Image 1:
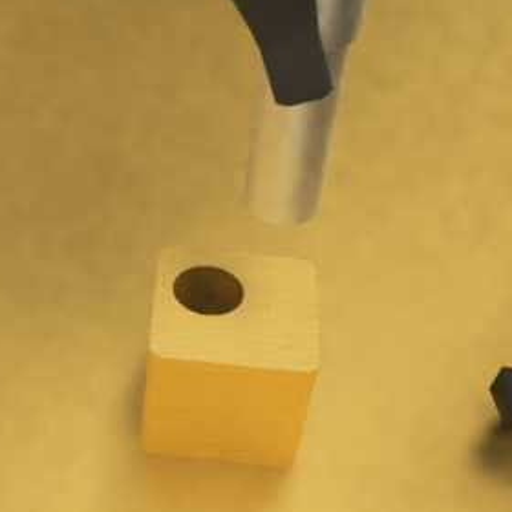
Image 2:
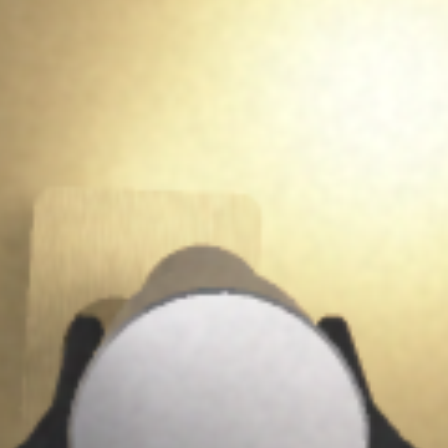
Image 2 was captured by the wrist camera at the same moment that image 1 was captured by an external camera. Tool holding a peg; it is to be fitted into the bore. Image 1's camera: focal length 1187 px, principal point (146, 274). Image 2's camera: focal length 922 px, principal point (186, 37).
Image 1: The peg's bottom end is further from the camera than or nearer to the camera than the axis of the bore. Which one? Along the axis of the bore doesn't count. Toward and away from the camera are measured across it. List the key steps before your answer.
Tip at (280, 201), bore at (208, 290)
Gap along the axis ≈ 53.9 mm
Pushed straight in, it lands at (256, 332)
Its miss has a component of 33.2 px nearer to the camera
Scale that way ≈ 2.16 px/mm
Offset = 33.2 / 2.16 = 15.4 mm
Answer: Nearer
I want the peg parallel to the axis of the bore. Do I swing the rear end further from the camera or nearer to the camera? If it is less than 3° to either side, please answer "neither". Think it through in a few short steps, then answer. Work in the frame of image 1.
Tip at (280, 201)
30 mm back along its center line: (295, 114)
If it were straight, that would be at (297, 115)
The difference has a component of 1.3 px further from the camera
At about 2.13 px/mm, that's 1.3 / 2.13 = 0.6 mm
Its rear end leans asin(0.6 / 30) = 1° that way, so its tip points nearer to the camera
Answer: neither
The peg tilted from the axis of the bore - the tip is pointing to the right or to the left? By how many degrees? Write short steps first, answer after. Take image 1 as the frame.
Tip at (280, 201)
30 mm back along its center line: (295, 114)
If it were straight, that would be at (297, 115)
The difference has a component of 1.8 px to the left
At about 3.73 px/mm, that's 1.8 / 3.73 = 0.5 mm
Its rear end leans asin(0.5 / 30) = 1° that way, so its tip points to the right
Answer: Right, 1°
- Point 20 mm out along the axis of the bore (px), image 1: (215, 244)
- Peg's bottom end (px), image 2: (202, 311)
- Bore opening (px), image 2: (114, 351)
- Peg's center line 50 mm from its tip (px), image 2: (210, 372)
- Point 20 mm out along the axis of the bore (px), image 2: (109, 368)
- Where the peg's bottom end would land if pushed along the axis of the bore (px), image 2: (193, 280)
